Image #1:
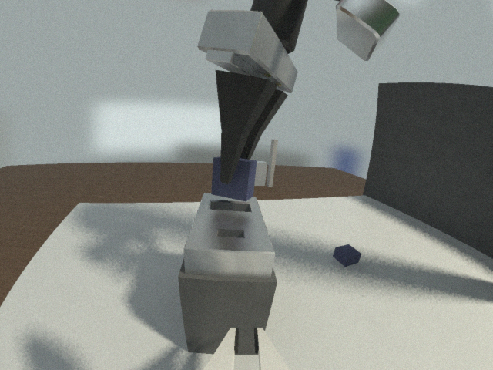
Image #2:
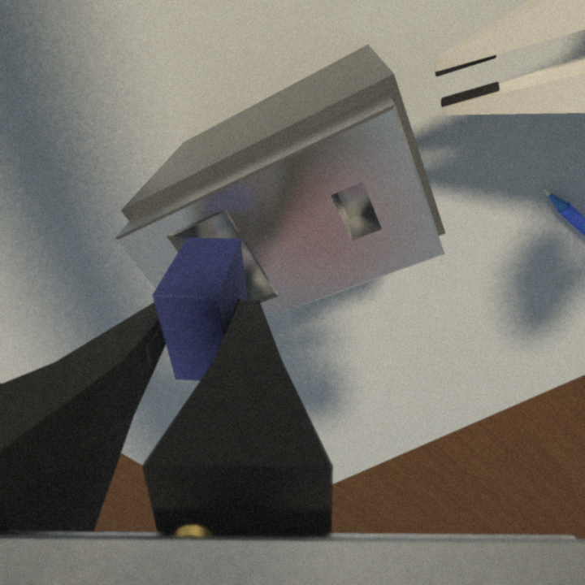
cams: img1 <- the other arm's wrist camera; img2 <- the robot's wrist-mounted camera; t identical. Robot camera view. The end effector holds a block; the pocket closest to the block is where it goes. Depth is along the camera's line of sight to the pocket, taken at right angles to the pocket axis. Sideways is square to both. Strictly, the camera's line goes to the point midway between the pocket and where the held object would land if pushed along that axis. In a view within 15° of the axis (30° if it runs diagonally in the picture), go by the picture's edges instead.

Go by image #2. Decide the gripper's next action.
Twist the block 25 degrees counterclockwise, as seen from its rear end. Then push it straight in.
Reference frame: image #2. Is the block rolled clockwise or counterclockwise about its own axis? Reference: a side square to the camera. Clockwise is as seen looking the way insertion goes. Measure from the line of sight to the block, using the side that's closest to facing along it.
Counterclockwise
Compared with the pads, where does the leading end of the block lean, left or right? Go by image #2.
Right
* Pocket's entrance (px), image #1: (230, 205)
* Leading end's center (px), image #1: (232, 195)
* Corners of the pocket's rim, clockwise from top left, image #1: (211, 199), (250, 202), (252, 211), (209, 208)
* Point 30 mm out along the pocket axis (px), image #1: (233, 171)
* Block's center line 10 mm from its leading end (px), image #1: (233, 184)
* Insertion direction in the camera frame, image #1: [-0.10, 0.96, 0.27]
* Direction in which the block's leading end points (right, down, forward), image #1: [-0.09, 0.97, 0.23]
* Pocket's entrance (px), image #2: (224, 267)
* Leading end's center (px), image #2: (220, 279)
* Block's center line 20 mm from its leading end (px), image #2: (205, 316)
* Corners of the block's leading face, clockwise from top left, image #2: (187, 237), (240, 238), (249, 316), (202, 314)
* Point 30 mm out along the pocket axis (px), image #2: (206, 319)
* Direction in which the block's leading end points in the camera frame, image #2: [0.09, -0.59, 0.81]
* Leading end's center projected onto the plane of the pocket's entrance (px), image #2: (225, 264)
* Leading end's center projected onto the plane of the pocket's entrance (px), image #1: (231, 205)
